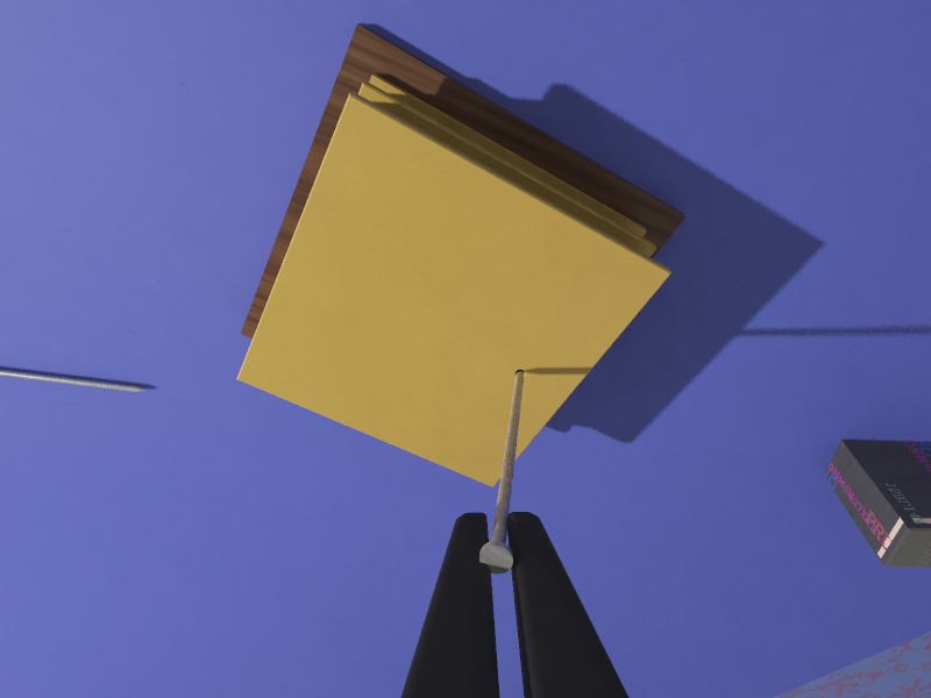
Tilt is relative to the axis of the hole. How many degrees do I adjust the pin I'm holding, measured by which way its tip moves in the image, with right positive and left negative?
-4°

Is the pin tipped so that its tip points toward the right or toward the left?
Its tip points toward the right.

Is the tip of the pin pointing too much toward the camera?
No

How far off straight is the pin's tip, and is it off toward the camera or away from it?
16°, away from the camera

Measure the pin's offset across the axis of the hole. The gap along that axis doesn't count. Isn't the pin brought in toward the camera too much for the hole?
Yes
